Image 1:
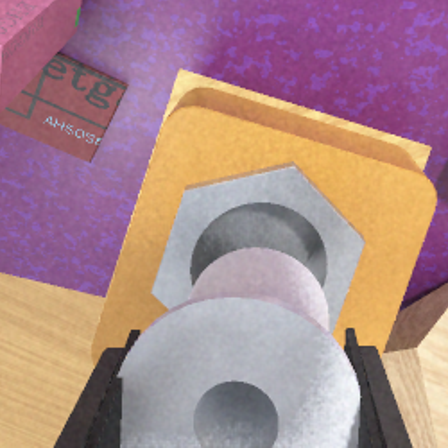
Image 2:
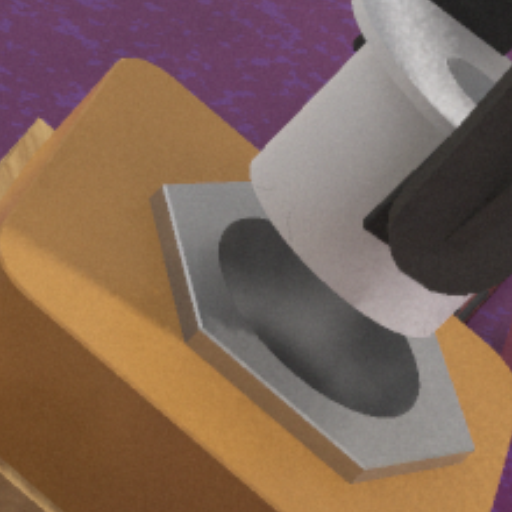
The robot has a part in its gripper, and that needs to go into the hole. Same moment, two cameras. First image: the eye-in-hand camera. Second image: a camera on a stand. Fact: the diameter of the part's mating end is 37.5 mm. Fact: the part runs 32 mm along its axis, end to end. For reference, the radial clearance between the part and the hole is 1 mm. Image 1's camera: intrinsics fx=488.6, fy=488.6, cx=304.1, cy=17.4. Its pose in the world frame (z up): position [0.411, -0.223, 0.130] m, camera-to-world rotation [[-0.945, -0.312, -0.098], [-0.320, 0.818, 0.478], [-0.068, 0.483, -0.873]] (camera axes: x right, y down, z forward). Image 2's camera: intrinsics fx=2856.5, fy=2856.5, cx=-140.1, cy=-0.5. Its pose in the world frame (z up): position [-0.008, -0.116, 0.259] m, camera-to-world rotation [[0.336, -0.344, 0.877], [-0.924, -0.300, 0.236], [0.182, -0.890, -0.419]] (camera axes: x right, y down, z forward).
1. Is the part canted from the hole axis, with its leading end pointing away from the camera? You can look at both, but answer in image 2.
no

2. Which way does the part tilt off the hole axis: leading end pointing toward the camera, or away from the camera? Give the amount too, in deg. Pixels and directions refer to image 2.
toward, 7°

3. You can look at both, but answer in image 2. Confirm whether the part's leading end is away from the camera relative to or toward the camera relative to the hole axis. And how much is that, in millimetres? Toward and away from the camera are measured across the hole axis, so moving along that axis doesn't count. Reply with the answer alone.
toward, 2 mm

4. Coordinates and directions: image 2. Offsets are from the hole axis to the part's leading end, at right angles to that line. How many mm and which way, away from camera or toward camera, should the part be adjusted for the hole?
2 mm away from the camera.

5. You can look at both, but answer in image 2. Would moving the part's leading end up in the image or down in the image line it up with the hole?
down

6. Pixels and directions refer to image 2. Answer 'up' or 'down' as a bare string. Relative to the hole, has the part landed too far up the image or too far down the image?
up

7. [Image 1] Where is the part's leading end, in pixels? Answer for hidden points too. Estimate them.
(257, 317)

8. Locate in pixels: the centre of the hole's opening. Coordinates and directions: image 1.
(259, 268)

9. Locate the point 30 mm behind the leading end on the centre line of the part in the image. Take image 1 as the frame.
(238, 413)

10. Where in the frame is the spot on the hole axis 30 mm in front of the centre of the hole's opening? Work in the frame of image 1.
(257, 347)

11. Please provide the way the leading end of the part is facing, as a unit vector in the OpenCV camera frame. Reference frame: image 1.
[0.04, -0.03, 1.00]

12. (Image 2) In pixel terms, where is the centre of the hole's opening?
(319, 315)

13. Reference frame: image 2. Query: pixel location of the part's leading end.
(343, 244)

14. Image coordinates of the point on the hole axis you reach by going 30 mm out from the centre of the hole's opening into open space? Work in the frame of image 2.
(446, 189)

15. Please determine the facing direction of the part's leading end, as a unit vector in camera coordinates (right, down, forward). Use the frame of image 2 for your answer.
[-0.61, 0.70, 0.37]

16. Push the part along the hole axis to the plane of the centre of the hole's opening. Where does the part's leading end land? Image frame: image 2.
(290, 296)

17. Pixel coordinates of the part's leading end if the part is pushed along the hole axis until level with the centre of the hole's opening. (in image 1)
(258, 286)
